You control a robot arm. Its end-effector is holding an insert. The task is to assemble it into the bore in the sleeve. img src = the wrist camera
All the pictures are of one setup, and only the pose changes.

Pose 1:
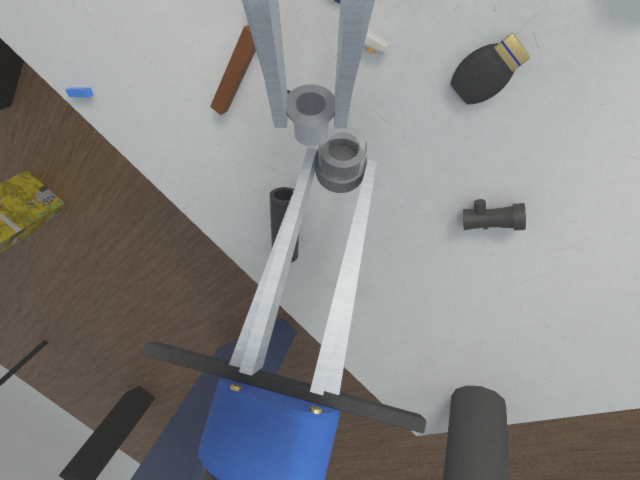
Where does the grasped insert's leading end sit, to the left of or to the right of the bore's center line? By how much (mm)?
Left, 14.7 mm
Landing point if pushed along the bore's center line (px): x=311, y=147
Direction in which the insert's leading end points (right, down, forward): [-0.01, 0.41, 0.91]

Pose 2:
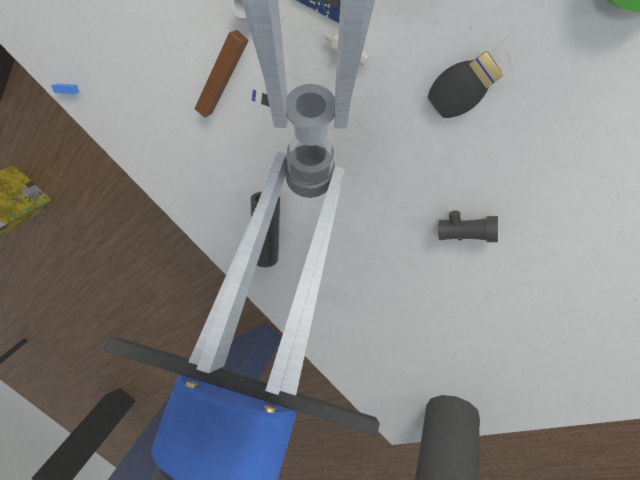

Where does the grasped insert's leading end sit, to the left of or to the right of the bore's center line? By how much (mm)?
0.0 mm
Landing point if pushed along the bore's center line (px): x=310, y=151
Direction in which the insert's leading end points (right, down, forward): [-0.01, 0.32, 0.95]

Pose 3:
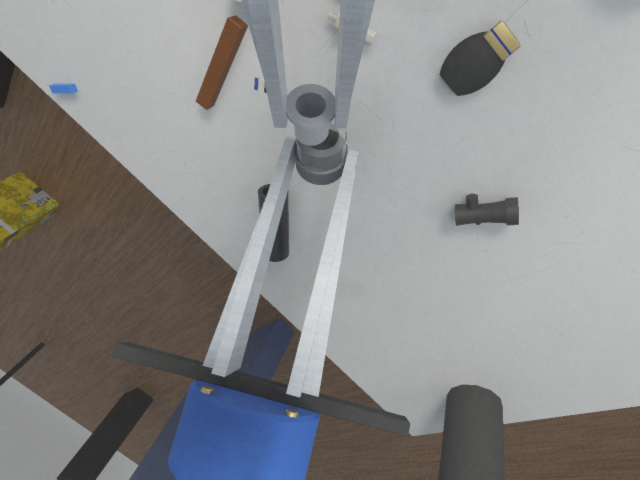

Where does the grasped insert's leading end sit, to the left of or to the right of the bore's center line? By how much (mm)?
Left, 4.6 mm
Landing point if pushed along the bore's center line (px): x=311, y=133
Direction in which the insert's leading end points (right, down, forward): [-0.01, 0.32, 0.95]

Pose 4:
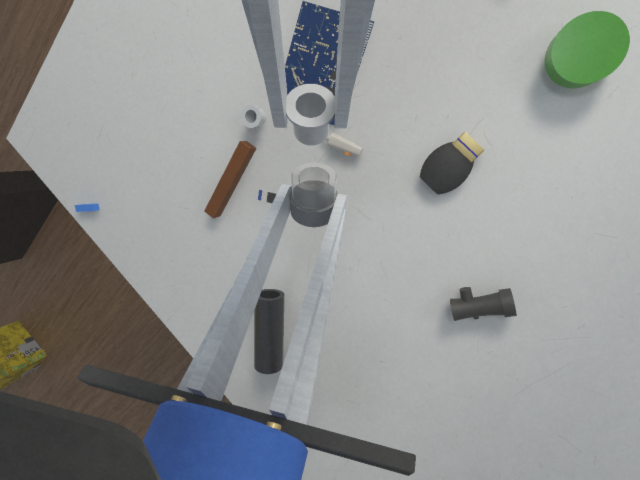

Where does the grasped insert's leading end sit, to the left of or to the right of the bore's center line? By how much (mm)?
Left, 1.3 mm
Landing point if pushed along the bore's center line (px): x=311, y=182
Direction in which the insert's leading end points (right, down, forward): [-0.01, 0.32, 0.95]

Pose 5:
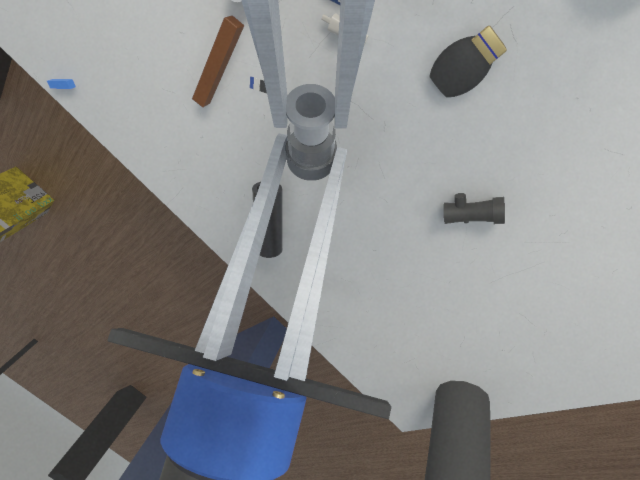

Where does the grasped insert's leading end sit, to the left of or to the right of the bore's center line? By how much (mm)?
Left, 0.1 mm
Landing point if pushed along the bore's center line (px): x=311, y=142
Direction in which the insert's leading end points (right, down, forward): [-0.01, 0.32, 0.95]

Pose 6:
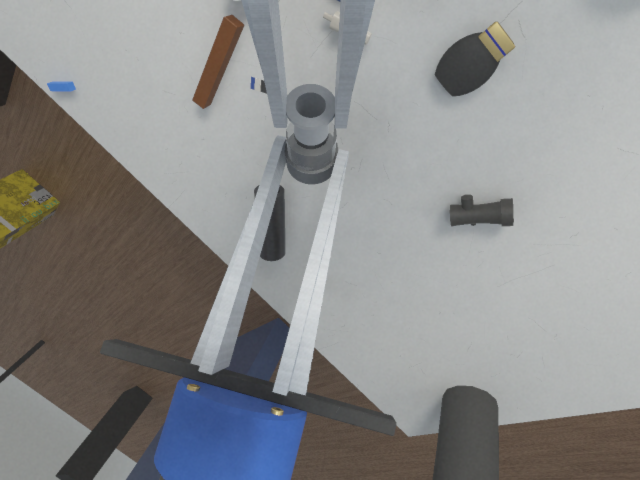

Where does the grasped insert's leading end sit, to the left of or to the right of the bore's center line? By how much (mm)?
0.0 mm
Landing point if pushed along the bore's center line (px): x=311, y=134
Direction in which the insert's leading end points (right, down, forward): [-0.01, 0.32, 0.95]

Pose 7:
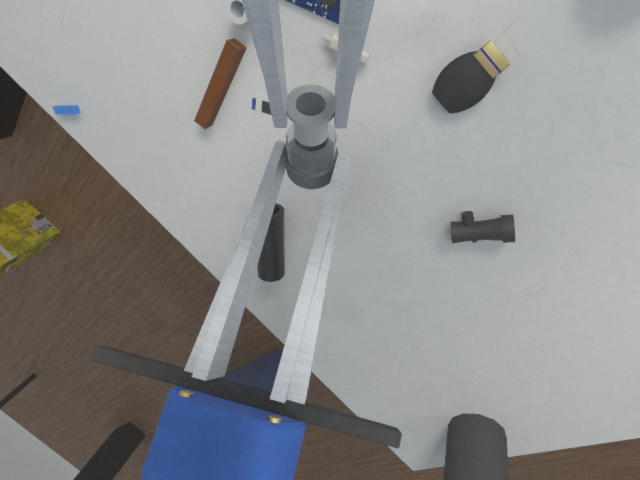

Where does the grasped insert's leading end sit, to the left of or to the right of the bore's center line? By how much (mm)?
0.0 mm
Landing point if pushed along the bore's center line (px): x=311, y=137
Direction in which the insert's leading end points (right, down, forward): [-0.01, 0.40, 0.92]

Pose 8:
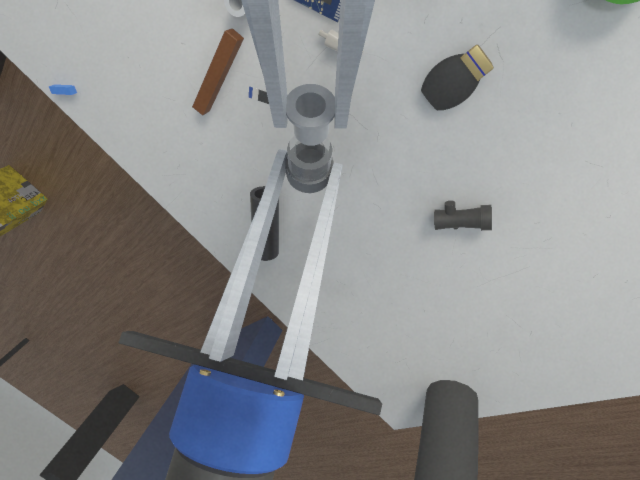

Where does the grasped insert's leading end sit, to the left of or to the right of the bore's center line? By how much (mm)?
Right, 0.4 mm
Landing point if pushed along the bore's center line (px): x=310, y=159
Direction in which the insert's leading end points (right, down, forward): [-0.01, 0.32, 0.95]
